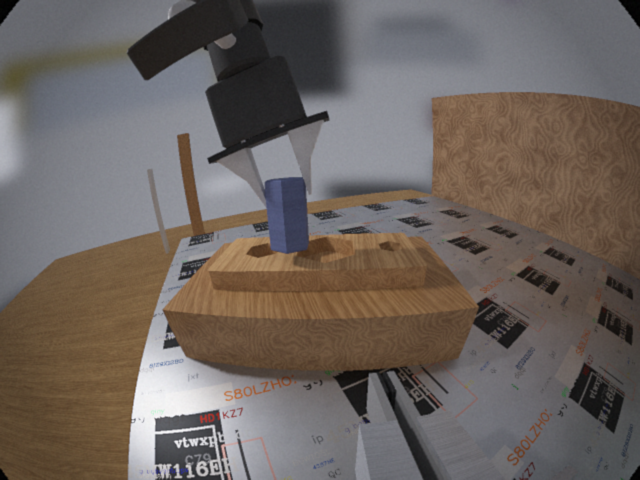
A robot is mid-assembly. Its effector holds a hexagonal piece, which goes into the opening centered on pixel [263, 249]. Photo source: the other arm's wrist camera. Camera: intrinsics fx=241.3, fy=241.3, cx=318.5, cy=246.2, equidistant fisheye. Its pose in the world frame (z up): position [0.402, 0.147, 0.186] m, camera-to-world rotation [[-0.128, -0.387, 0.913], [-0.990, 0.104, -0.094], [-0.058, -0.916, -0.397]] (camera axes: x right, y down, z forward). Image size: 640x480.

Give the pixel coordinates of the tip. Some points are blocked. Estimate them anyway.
(290, 247)

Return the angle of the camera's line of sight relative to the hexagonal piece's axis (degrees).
70°

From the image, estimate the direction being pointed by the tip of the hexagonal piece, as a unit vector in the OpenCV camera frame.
[0.04, 0.94, 0.35]

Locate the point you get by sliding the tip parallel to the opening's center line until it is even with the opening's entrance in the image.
(292, 259)

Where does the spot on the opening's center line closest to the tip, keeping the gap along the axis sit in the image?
(261, 238)

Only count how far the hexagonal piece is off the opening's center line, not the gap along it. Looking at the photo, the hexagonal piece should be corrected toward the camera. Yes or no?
No

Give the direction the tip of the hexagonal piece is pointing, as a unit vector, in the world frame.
[-0.05, 0.02, -1.00]

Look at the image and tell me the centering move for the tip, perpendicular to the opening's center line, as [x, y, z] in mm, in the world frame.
[31.1, 30.3, 0.0]

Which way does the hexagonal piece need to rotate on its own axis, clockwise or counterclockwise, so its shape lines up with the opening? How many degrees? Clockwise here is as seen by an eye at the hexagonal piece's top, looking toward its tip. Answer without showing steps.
0°

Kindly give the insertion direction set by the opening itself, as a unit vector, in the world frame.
[0.00, 0.00, -1.00]

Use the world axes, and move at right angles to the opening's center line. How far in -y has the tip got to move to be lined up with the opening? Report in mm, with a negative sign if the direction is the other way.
-30

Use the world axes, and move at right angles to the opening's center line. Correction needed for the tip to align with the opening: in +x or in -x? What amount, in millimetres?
Can't tell exactly from this view: somewhere between 21 mm +x and 33 mm +x. I'd look again from closer, or from another side.
